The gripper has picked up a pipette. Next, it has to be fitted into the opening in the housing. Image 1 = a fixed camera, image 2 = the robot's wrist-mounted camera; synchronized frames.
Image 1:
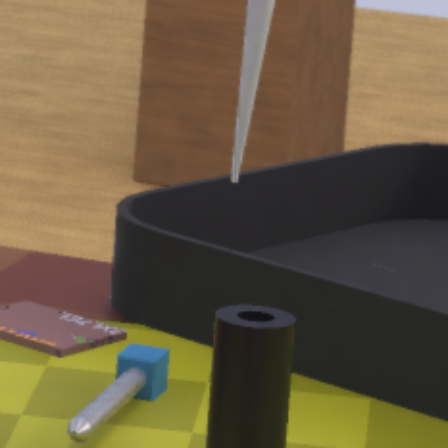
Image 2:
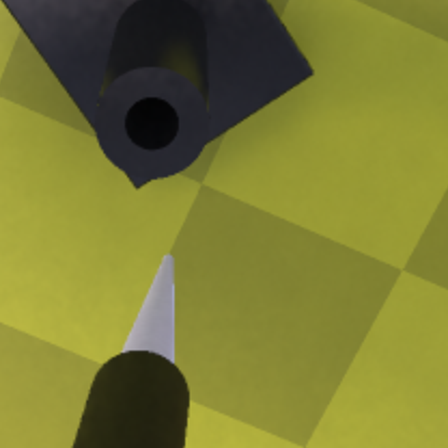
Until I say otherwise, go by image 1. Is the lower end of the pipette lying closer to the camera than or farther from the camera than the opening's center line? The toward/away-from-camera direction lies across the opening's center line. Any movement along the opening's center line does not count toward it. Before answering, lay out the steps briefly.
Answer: Image 1: tip at (234, 181), opening at (255, 316)
Image 2: tip at (168, 259), opening at (151, 123)
Let g be the gap along the axis, d the offset away from image 1's camera, and s the offset to the right in image 1
s ≈ -5.7 mm
In image 1 it looks 23.3 mm out along the axis: 0.96 g + 0.27 d = 23.3
In image 2 it looks 14.8 mm out along the axis: 0.27 g + 0.93 d - 0.25 s = 14.8
Solving: g = 22.0 mm, d = 8.0 mm
Final answer: Farther
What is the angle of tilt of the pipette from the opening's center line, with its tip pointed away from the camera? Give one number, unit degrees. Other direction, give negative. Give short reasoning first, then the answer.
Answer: If it were straight, the pipette would be seen about 77° from end-on
It's seen about 72° from end-on
Its back end leans 77 - 72 = 5° closer to the camera, so its tip points farther from the camera
Final answer: 5
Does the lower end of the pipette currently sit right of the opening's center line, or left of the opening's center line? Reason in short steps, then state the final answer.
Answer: Tip at (234, 181), opening at (255, 316)
Gap along the axis ≈ 22.0 mm
Pushed straight in, it lands at (224, 301)
Its miss has a component of 31.9 px left
Scale that way ≈ 5.61 px/mm
Offset = 31.9 / 5.61 = 5.7 mm
Final answer: Left
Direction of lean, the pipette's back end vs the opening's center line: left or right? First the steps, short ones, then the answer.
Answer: Tip at (234, 181)
30 mm back along its center line: (258, 20)
If it were straight, that would be at (246, 16)
The difference has a component of 12.0 px right
At about 5.62 px/mm, that's 12.0 / 5.62 = 2.1 mm
Its back end leans asin(2.1 / 30) = 4° that way, so its tip points left
Final answer: Right
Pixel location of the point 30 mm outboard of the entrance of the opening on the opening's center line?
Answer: (268, 149)
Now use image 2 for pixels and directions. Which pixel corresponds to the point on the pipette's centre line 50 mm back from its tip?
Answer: (135, 418)
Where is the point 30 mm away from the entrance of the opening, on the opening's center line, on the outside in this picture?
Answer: (144, 201)
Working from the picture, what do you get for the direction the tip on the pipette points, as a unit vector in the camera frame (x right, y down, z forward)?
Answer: [0.09, -0.29, 0.95]
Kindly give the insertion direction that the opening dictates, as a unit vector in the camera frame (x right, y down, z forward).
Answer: [0.05, -0.39, 0.92]
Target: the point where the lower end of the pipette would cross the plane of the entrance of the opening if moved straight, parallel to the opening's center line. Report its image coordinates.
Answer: (171, 197)
